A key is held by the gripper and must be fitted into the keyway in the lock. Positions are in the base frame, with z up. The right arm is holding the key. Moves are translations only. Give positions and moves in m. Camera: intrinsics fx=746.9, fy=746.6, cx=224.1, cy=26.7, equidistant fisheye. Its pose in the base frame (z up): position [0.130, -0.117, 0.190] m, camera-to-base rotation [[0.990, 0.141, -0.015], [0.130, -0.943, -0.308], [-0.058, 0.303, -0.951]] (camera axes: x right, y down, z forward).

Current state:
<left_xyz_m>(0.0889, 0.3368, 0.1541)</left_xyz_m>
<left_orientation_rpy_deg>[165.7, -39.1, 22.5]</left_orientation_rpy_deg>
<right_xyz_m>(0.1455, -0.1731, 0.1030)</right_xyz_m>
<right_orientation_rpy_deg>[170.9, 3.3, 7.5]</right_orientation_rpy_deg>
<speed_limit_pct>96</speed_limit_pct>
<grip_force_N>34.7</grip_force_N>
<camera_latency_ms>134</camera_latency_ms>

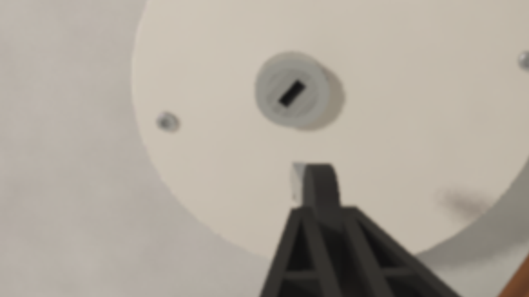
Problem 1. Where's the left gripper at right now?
(0.0889, 0.3368, 0.1541)
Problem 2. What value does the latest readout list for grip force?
34.7 N
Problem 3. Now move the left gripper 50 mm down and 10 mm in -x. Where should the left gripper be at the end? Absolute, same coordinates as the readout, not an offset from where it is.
(0.0789, 0.3368, 0.1041)
